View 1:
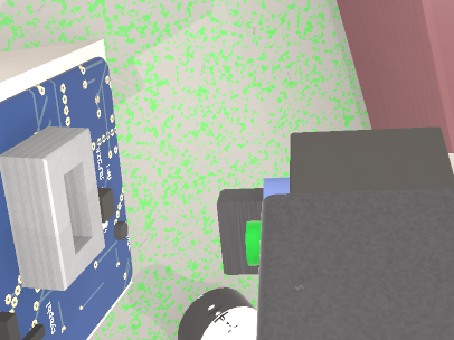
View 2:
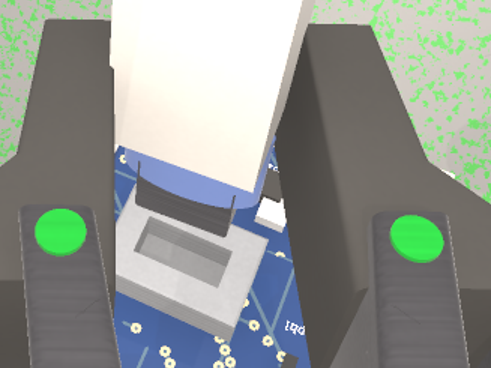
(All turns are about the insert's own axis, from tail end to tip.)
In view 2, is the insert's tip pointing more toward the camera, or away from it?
Away
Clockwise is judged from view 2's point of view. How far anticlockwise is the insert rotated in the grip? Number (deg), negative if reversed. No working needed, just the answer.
-23
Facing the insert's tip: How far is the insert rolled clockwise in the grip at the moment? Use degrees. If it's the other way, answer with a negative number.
-23
